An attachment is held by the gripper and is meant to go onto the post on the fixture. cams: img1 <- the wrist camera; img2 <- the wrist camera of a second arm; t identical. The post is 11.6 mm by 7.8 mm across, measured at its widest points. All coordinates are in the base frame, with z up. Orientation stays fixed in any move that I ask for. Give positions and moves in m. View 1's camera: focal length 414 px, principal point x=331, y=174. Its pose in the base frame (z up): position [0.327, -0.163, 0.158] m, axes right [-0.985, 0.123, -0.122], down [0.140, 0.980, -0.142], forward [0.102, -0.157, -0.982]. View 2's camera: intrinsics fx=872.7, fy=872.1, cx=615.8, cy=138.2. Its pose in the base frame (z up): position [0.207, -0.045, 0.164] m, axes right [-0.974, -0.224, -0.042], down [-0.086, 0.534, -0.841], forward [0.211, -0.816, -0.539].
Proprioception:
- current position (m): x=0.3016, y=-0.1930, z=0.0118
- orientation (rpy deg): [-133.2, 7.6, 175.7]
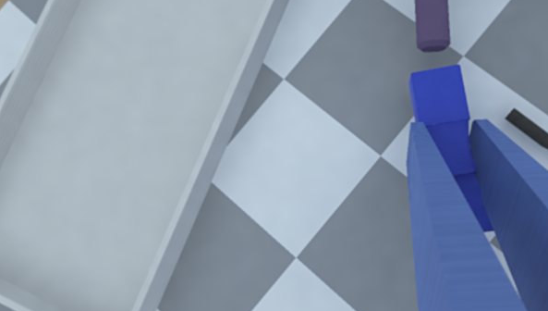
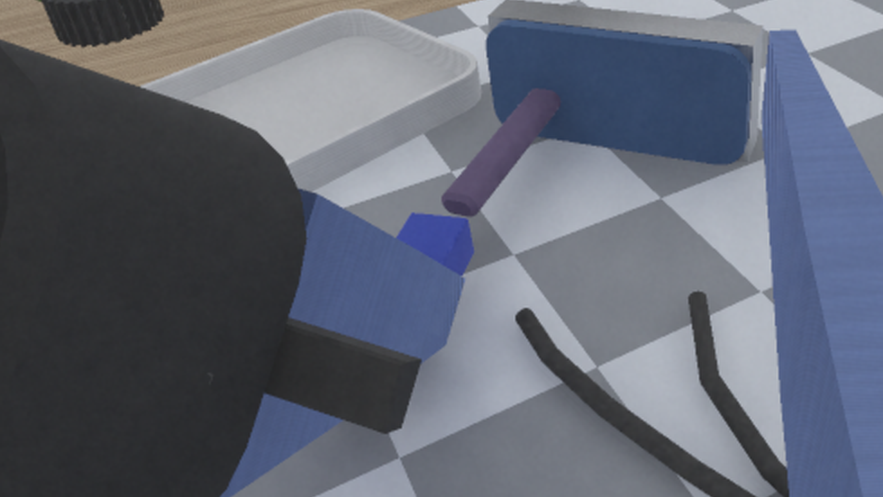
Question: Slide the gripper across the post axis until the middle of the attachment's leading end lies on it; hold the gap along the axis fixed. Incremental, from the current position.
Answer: x=-0.0003, y=0.0000, z=0.0025
